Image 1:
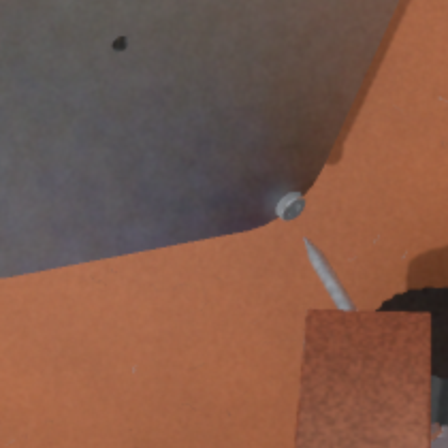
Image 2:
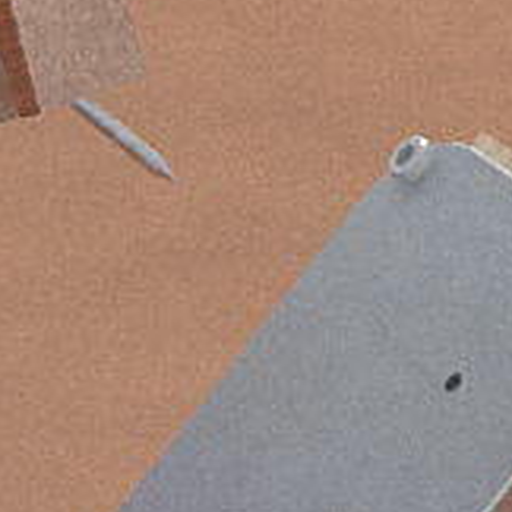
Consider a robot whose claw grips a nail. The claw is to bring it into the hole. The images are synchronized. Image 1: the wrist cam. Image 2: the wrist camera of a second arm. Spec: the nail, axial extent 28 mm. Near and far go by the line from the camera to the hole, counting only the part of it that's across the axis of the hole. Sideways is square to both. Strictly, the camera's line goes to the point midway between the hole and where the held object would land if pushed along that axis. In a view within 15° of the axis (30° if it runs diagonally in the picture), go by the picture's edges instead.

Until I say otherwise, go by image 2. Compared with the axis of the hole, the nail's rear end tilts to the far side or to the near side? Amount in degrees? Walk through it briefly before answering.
Tip at (177, 182)
10 mm back along its center line: (102, 120)
If it were straight, that would be at (104, 128)
The difference has a component of 8.9 px to the far side
At about 4.2 px/mm, that's 8.9 / 4.2 = 2.1 mm
Its rear end leans asin(2.1 / 10) = 12° that way, so its tip points to the near side
So: Far side, 12°
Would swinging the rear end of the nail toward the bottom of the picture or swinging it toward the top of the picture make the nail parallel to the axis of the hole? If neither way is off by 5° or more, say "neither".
neither
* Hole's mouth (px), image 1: (120, 43)
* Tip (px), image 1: (304, 237)
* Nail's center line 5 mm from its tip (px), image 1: (325, 272)
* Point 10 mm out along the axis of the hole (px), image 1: (160, 87)
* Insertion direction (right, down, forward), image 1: [-0.62, -0.67, 0.42]
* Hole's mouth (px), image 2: (452, 382)
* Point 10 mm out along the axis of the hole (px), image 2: (388, 334)
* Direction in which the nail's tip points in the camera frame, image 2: [0.73, 0.62, 0.28]
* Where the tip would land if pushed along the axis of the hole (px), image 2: (451, 386)
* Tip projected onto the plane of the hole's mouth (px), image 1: (123, 42)
